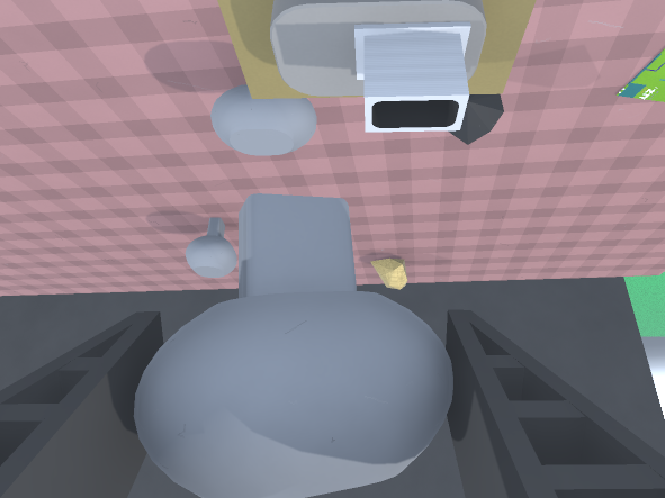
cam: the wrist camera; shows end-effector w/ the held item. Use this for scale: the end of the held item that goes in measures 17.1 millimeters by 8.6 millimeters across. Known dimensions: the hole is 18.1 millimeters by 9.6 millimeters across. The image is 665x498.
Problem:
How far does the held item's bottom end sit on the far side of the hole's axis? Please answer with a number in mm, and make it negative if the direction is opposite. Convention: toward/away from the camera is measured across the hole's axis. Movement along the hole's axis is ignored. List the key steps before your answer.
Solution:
Tip at (293,204), hole at (414,114)
Gap along the axis ≈ 26.3 mm
Pushed straight in, it lands at (303,81)
Its miss has a component of 33.7 px toward the camera
Scale that way ≈ 3.09 px/mm
Offset = 33.7 / 3.09 = 10.9 mm
Answer: -10.9

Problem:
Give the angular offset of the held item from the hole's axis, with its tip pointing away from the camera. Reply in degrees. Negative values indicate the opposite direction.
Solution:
-6

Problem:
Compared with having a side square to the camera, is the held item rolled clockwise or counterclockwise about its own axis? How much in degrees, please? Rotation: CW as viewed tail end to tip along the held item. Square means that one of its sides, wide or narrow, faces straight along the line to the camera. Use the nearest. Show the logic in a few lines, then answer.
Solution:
Across its tip, its midline runs from (244,202) to (339,206)
Square to the camera, that would run from (243,207) to (342,201)
So it's rolled about 17° clockwise
Answer: clockwise, 17 degrees

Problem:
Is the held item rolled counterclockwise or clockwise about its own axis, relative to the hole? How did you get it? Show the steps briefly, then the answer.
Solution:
Across its tip, its midline runs from (244,202) to (339,206)
Matched to the hole, that would run from (245,209) to (342,199)
So it's rolled about 25° clockwise
Answer: clockwise

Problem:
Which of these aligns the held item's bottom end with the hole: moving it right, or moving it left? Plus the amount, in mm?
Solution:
right, 22.5 mm

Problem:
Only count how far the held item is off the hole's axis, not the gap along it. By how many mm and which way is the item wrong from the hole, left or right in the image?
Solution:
22.5 mm left

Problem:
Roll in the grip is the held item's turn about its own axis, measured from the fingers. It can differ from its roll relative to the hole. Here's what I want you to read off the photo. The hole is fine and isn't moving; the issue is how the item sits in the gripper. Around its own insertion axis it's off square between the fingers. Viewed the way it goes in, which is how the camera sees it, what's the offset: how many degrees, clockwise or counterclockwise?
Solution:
23 degrees clockwise

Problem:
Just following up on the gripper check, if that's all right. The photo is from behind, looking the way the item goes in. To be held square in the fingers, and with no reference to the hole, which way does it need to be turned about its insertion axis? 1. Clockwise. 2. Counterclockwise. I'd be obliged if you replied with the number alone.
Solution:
2

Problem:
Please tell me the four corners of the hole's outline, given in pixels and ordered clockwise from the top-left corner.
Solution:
(371,101), (460,99), (454,126), (371,128)

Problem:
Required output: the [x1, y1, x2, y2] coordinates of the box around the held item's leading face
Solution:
[239, 192, 348, 214]

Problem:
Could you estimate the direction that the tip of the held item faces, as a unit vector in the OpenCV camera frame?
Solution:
[-0.10, -0.91, 0.41]
